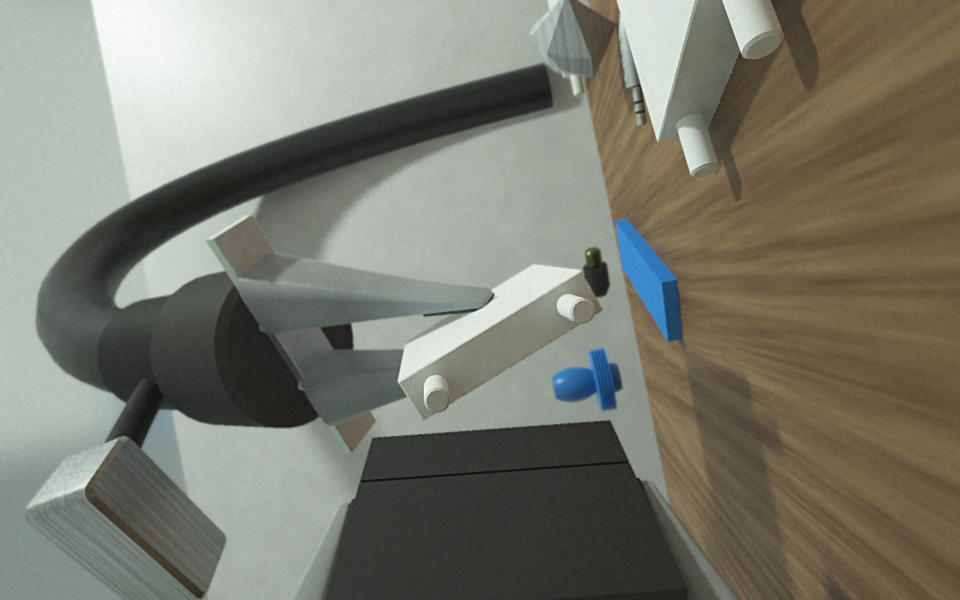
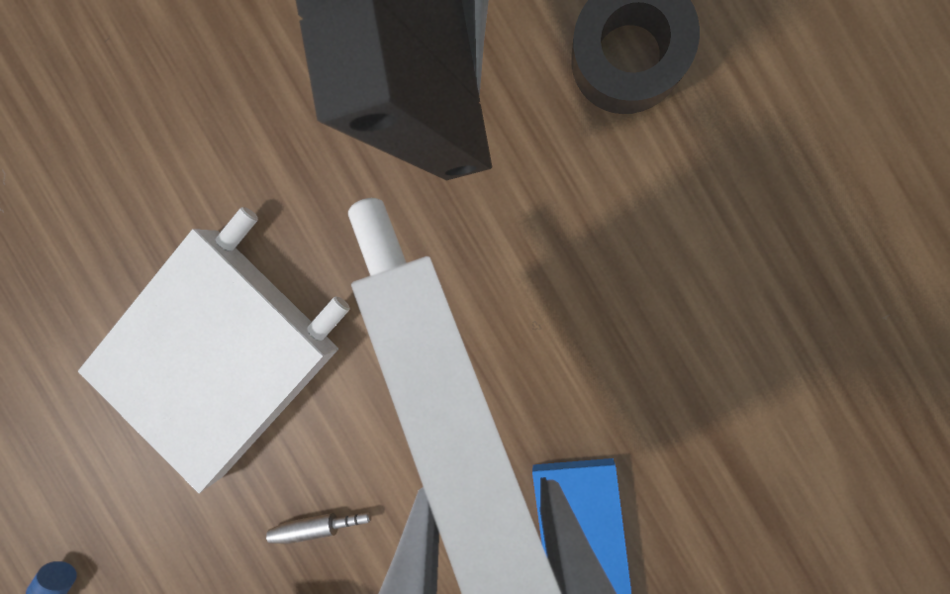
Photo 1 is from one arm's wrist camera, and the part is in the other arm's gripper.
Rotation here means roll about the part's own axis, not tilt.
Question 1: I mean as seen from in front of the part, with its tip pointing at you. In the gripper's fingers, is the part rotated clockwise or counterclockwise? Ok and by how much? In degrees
6.3° counterclockwise
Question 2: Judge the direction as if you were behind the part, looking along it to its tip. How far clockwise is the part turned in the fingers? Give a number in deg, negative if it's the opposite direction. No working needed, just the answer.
+6.3
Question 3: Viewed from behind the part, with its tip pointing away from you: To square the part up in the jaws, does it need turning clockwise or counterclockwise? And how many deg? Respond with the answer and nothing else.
6.3° counterclockwise
